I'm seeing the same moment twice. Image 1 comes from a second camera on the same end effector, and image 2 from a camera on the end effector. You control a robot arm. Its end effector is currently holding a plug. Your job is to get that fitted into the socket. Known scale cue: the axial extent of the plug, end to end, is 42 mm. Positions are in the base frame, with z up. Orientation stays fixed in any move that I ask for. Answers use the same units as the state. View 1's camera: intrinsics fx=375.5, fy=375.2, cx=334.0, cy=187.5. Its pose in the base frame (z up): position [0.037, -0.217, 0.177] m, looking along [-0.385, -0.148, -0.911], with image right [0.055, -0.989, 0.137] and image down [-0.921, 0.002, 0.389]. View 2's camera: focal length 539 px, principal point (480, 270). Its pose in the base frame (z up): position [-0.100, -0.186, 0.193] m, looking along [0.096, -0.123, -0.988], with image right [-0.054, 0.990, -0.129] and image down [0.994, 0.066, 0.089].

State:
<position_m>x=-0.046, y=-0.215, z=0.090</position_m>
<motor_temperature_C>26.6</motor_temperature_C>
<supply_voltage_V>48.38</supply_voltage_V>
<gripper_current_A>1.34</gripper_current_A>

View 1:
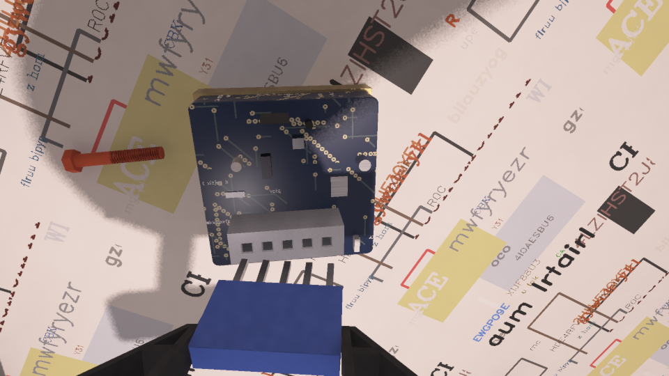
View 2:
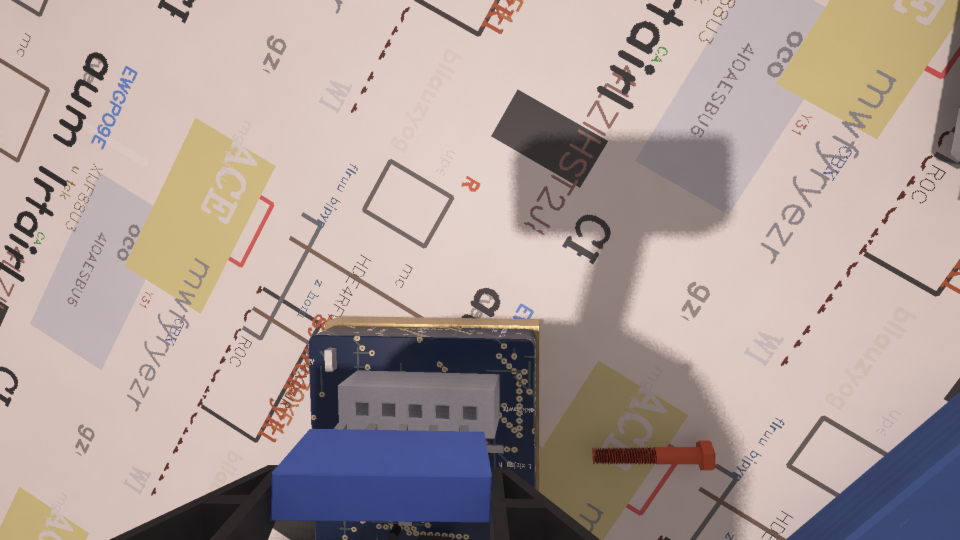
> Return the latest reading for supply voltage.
48.38 V
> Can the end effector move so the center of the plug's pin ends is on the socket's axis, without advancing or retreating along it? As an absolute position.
x=-0.046, y=-0.215, z=0.090
